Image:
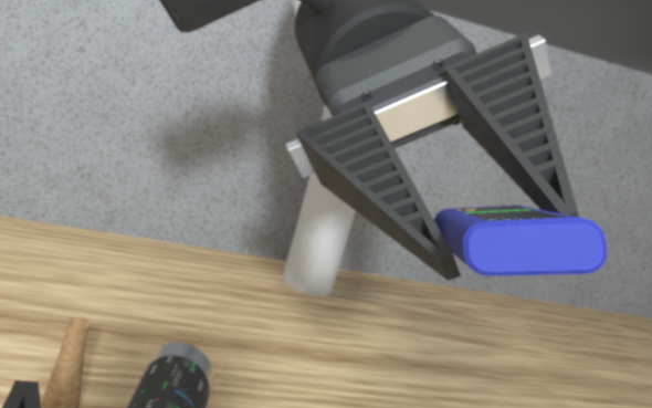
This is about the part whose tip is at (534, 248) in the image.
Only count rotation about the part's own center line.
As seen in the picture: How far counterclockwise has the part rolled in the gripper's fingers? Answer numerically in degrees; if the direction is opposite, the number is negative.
-19
